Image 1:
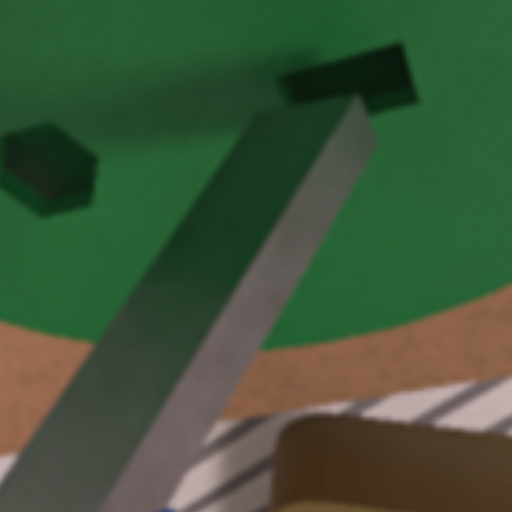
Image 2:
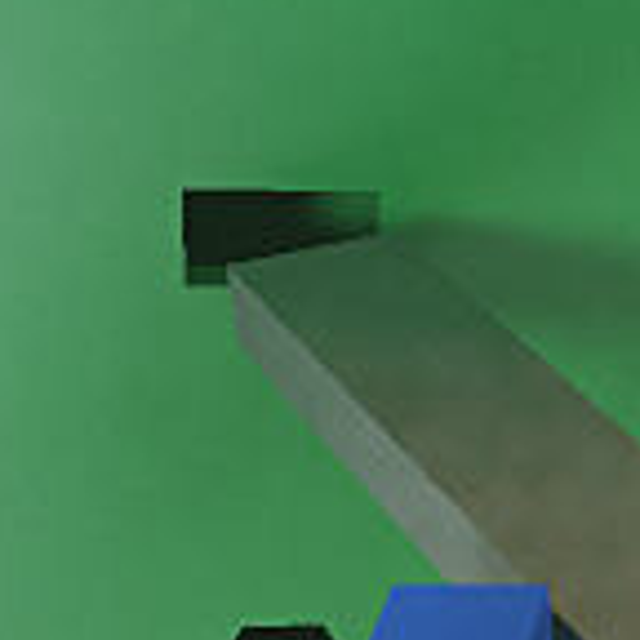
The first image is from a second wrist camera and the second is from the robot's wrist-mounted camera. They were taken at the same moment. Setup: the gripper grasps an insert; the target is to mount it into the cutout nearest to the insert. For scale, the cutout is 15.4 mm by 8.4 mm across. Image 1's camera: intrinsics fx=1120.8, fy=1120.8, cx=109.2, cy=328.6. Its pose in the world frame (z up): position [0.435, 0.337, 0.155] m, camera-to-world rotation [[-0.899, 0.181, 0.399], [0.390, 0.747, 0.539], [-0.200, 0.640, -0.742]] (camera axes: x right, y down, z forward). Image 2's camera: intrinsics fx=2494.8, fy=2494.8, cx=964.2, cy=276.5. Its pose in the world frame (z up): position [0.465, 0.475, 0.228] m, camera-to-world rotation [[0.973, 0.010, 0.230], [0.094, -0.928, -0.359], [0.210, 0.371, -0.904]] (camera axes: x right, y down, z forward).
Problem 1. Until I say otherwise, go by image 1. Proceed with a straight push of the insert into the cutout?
Not yet. Swing the insert's rear end 18° right and 10° closer to the camera, pivoting on its leading end. Roll it 6° clockwise, as seen from its rear end. Move the insert 3.1 mm right. Then slide it straight in.
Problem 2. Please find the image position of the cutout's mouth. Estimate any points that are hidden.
[347, 90]
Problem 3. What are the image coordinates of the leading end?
[316, 126]
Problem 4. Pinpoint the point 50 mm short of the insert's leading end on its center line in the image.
[109, 451]
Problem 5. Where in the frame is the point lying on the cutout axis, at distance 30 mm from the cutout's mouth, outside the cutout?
[334, 233]
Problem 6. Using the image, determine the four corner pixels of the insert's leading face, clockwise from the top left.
[256, 112], [358, 94], [379, 142], [278, 156]
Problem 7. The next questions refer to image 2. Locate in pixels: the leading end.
[317, 286]
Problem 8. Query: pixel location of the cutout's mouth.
[281, 238]
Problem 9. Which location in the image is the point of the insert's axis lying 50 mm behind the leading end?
[575, 540]
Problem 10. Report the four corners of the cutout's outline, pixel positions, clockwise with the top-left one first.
[182, 188], [379, 191], [378, 287], [184, 285]
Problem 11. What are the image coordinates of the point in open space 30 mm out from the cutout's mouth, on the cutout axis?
[265, 390]
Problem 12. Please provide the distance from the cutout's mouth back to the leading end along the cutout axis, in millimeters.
8.5 mm
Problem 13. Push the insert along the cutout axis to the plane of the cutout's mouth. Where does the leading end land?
[319, 247]
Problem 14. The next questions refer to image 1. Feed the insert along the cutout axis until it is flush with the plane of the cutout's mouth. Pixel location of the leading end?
[320, 91]
